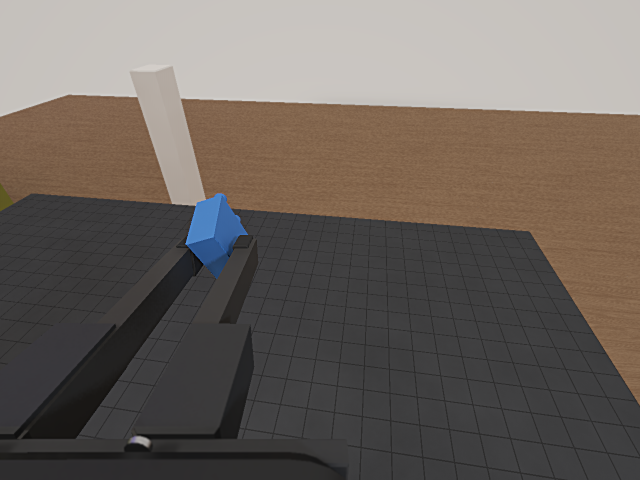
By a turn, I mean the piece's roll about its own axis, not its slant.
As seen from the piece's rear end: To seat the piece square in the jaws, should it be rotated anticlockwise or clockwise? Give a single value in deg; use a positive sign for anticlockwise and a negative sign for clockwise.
-17
